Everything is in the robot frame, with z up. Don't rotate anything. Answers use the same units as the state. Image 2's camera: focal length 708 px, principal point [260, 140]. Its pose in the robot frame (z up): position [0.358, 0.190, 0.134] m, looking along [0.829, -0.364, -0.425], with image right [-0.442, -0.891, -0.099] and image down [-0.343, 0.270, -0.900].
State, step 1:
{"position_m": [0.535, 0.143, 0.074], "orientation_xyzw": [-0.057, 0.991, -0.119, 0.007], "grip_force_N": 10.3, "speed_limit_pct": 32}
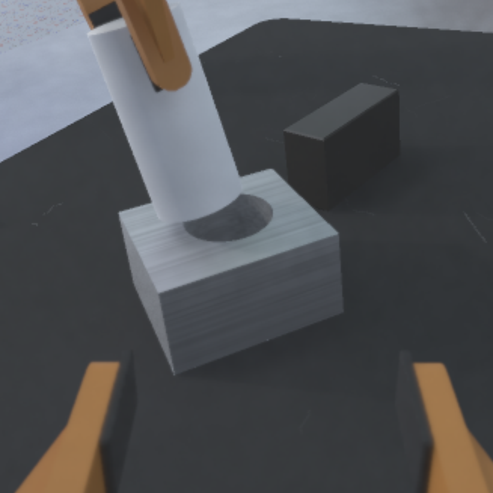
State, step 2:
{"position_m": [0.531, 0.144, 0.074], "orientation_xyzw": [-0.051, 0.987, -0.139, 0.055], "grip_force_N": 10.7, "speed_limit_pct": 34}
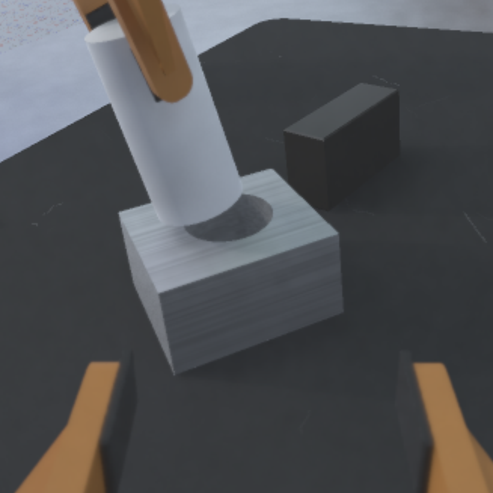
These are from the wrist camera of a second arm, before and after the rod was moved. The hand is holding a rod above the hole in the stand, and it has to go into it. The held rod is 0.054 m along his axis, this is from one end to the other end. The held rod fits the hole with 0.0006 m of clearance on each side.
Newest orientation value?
[-0.051, 0.987, -0.139, 0.055]
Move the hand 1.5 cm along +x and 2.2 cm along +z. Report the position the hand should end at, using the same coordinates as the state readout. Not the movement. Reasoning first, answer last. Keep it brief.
Now at [0.531, 0.144, 0.074]
Move by [0.015, 0.000, 0.022]
x: 0.531 + 0.015 = 0.546
y: 0.144 + 0.000 = 0.144
z: 0.074 + 0.022 = 0.096
Answer: [0.546, 0.144, 0.096]
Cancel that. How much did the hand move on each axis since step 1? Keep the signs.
[-0.004, 0.001, 0.000]
